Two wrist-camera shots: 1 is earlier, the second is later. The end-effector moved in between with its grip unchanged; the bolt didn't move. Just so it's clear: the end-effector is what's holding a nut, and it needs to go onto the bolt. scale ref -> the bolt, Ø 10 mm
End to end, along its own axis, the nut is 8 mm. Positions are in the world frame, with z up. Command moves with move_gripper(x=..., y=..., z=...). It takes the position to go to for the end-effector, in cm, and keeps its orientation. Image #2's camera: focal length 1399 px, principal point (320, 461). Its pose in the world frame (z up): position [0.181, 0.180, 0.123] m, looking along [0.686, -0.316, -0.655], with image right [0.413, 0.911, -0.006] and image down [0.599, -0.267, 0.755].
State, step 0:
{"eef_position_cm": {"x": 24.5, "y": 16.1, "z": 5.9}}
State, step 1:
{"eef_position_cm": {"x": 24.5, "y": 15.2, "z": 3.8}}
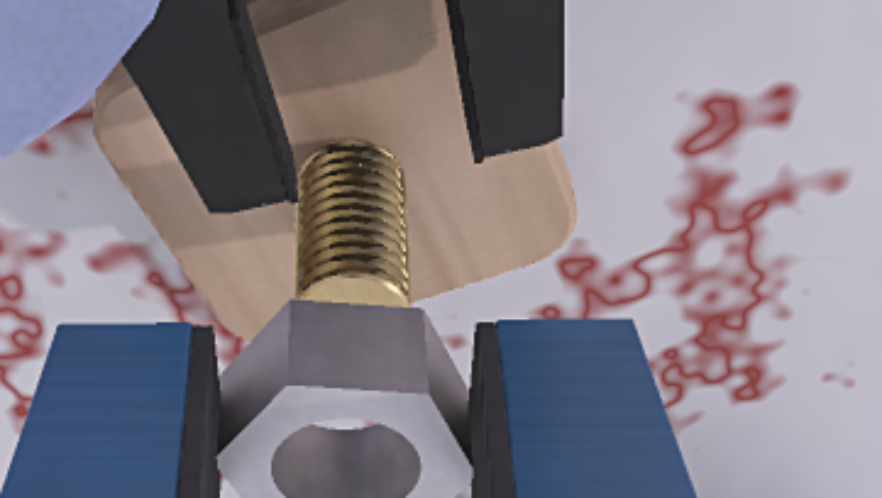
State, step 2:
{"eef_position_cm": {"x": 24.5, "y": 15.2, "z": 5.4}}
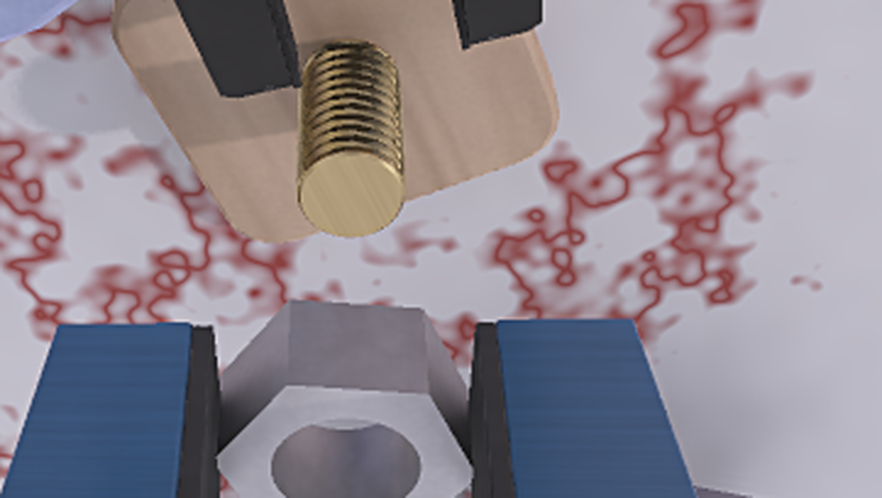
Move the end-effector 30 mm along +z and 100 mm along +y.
move_gripper(x=24.5, y=25.2, z=8.4)
